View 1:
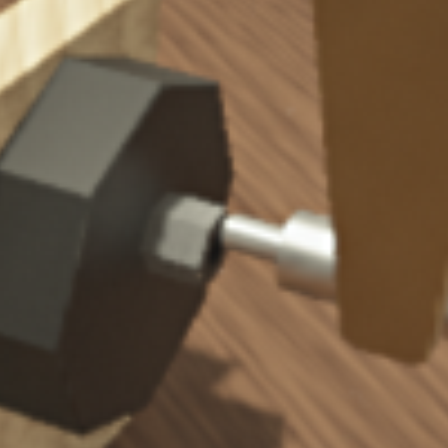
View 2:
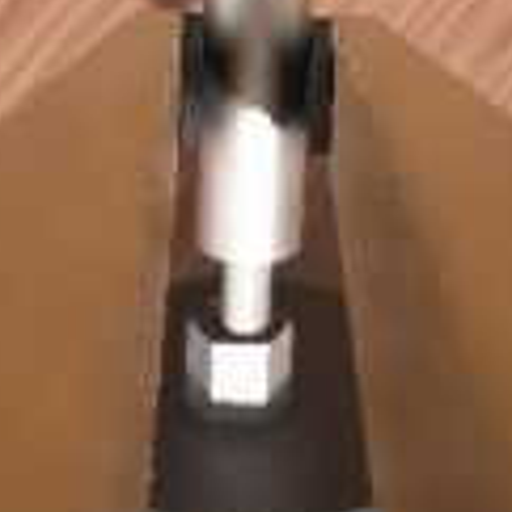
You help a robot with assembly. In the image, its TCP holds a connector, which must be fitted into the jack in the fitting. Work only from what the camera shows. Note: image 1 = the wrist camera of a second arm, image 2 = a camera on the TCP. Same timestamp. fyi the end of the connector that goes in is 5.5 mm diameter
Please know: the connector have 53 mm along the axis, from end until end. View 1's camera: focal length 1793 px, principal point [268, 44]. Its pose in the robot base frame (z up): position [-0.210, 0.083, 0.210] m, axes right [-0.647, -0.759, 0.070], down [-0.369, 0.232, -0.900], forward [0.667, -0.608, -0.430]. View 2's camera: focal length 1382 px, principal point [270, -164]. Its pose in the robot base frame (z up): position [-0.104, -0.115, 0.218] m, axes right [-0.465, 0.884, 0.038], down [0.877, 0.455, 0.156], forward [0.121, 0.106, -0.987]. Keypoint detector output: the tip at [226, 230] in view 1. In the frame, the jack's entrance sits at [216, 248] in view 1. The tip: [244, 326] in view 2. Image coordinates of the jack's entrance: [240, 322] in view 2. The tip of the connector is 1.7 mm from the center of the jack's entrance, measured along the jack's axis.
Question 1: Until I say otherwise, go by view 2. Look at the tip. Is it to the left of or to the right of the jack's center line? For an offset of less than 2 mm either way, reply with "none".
none

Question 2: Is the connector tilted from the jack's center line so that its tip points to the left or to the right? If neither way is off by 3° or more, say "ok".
ok

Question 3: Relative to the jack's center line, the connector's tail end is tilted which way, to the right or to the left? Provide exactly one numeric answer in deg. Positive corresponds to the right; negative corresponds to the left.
0

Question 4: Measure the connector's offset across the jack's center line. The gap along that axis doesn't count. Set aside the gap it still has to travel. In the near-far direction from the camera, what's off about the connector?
It's too near the camera.

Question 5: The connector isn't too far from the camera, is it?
No, it isn't.
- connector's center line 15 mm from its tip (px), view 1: [315, 256]
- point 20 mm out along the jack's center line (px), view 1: [334, 284]
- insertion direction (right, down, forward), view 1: [-0.91, -0.23, 0.34]
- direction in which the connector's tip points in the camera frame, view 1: [-0.91, -0.23, 0.34]
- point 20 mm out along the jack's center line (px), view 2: [246, 167]
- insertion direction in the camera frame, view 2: [-0.04, 0.99, 0.15]
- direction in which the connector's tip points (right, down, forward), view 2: [-0.04, 0.99, 0.15]
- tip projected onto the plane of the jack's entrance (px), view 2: [244, 339]
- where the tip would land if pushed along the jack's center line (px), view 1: [216, 227]
